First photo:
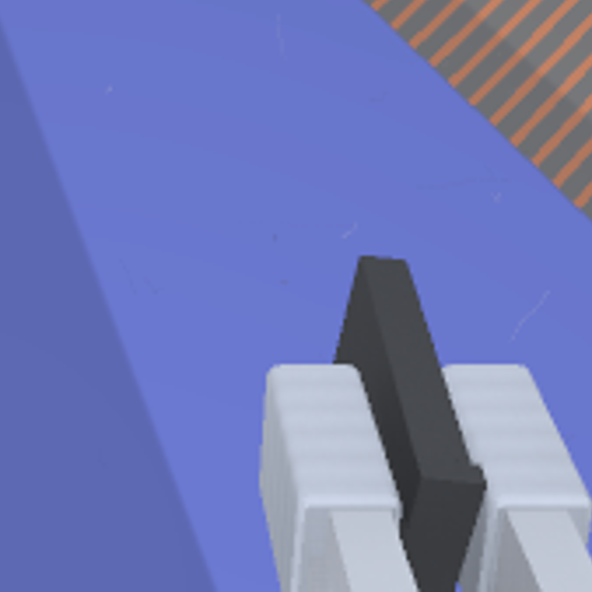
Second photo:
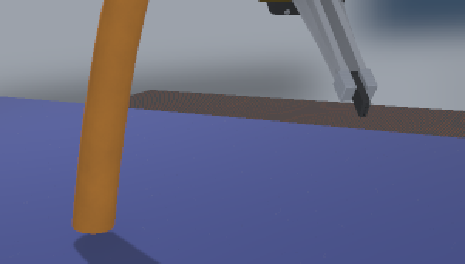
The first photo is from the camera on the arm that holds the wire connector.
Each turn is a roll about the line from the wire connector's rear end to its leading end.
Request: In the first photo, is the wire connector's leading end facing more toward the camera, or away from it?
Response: Away

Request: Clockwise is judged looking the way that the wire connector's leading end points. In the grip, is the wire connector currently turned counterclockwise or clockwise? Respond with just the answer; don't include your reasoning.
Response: Clockwise

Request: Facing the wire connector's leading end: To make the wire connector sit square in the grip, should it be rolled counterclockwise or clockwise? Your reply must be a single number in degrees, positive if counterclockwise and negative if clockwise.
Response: -6

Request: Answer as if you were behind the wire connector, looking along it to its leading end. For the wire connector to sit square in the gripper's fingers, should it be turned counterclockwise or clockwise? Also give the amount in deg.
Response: Counterclockwise, 6°

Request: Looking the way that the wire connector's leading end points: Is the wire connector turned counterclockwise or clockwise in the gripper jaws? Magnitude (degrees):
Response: Clockwise, 6°
